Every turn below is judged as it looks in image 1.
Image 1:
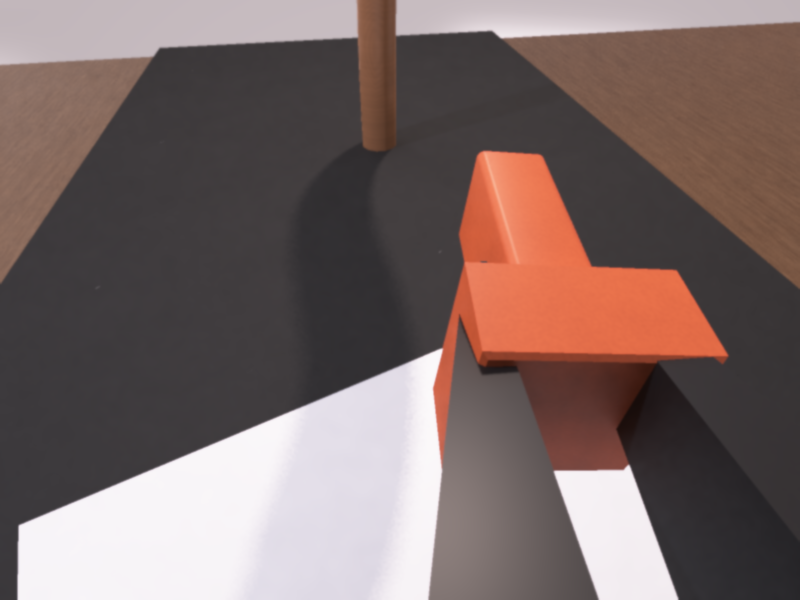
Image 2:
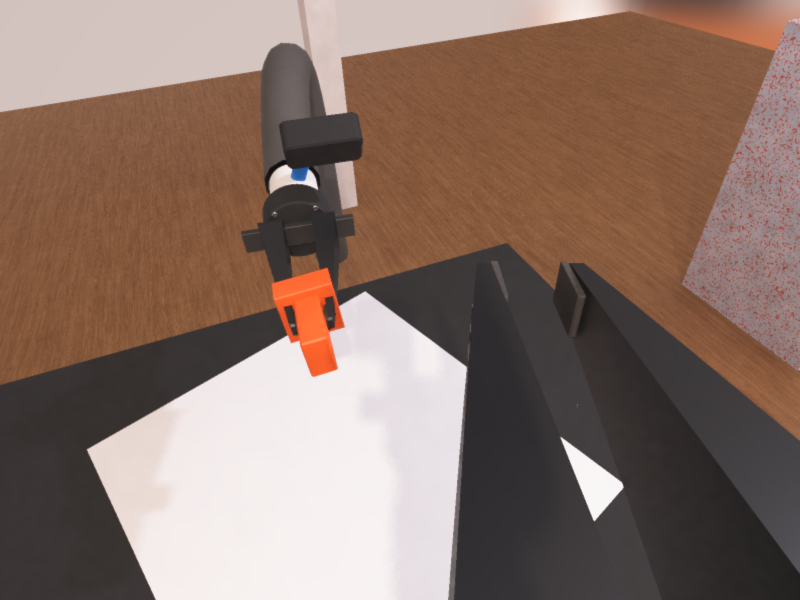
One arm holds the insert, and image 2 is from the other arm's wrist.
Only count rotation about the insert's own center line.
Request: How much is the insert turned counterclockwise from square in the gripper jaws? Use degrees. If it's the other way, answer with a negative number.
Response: -6

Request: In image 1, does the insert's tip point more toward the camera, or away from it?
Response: away
